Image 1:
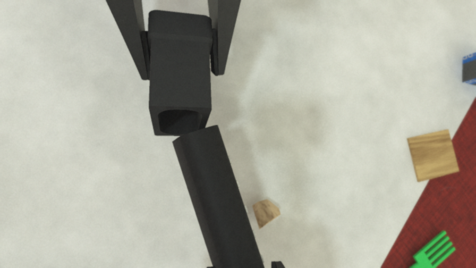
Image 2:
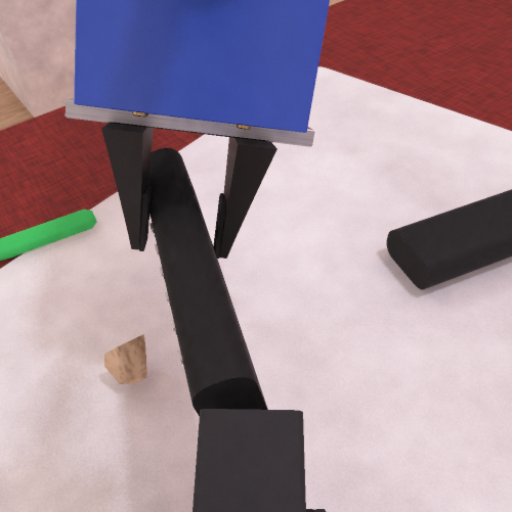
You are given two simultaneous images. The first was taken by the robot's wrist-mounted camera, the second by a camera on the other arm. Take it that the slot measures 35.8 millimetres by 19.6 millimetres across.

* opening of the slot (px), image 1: (179, 123)
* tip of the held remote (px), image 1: (193, 133)
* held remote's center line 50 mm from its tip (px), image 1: (225, 231)
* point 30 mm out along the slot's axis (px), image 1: (179, 186)
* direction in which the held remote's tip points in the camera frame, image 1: [-0.31, -0.95, 0.01]
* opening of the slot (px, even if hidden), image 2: (255, 430)
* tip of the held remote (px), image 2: (233, 411)
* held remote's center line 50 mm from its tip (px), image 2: (198, 286)
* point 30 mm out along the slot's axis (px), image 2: (257, 331)
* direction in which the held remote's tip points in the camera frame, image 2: [0.24, 0.68, -0.70]
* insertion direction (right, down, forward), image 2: [-0.04, 0.85, -0.53]
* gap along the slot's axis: 5.1 mm
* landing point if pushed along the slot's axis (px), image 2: (232, 429)
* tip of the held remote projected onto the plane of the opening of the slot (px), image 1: (193, 123)

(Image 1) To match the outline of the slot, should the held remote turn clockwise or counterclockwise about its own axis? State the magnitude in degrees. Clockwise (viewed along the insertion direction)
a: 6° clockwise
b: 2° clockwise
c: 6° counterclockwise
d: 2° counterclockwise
c

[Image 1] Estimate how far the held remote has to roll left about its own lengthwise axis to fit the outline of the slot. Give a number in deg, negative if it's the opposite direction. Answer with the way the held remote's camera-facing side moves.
6

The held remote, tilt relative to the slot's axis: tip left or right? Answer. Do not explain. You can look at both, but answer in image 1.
left

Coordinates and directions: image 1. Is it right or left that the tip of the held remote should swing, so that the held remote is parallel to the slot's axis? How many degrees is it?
right, 17°

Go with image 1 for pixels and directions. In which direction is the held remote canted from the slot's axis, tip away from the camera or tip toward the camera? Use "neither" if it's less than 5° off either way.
toward

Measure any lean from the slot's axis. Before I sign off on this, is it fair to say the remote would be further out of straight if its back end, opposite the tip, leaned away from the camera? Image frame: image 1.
Yes

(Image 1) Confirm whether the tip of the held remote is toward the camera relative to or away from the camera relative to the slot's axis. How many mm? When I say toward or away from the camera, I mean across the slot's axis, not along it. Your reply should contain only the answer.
away, 0.4 mm

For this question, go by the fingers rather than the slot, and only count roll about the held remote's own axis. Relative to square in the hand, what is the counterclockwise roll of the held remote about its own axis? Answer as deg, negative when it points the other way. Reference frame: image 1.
-22

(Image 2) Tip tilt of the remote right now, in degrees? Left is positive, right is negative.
-17°

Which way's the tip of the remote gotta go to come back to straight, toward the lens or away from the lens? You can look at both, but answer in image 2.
Away

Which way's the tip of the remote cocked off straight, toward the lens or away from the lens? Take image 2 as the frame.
Toward
